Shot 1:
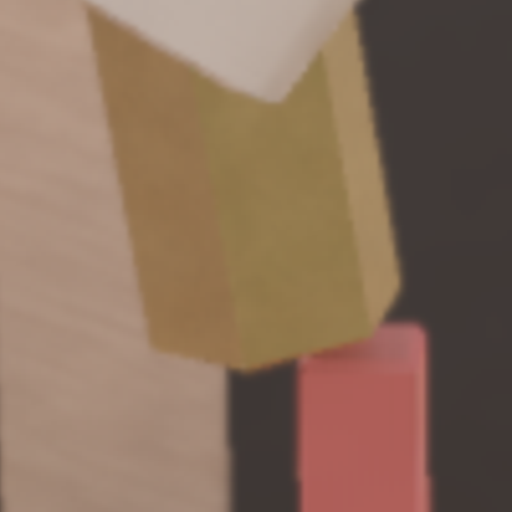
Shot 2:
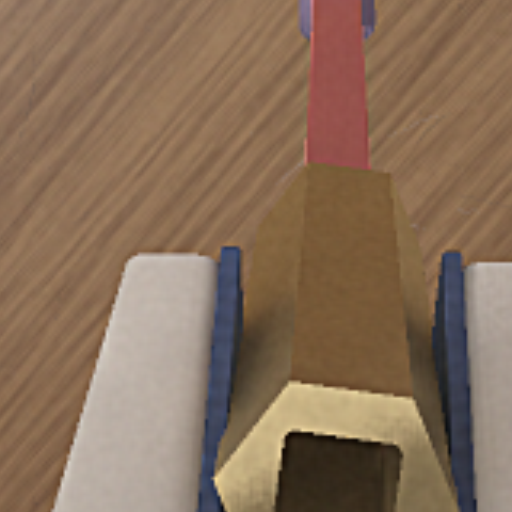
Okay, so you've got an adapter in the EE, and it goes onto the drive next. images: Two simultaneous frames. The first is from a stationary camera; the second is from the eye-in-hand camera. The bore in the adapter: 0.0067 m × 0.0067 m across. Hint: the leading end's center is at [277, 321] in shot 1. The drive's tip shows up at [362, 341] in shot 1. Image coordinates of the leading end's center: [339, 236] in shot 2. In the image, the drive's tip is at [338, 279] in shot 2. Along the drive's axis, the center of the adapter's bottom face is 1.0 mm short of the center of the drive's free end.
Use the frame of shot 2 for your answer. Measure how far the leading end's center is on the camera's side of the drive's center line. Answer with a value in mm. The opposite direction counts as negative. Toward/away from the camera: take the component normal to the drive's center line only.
4.5
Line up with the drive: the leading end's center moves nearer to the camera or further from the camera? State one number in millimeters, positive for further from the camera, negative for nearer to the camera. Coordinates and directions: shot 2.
4.5
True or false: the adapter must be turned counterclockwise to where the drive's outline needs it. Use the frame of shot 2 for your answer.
True
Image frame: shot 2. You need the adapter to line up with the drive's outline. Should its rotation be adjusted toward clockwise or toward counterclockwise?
It should be adjusted toward counterclockwise.
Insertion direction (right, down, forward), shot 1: [-0.07, 0.92, 0.38]
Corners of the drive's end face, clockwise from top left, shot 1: [316, 322], [415, 324], [408, 361], [307, 359]
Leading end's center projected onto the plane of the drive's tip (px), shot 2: [339, 230]
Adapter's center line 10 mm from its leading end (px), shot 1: [246, 150]
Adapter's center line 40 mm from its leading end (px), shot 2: [336, 485]
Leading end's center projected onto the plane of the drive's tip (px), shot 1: [277, 339]
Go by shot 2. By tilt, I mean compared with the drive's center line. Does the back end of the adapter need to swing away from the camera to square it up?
Yes
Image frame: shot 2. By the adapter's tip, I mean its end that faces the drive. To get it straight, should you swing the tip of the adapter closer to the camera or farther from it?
closer
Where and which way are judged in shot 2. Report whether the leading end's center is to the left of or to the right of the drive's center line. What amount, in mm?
Right, 0.1 mm
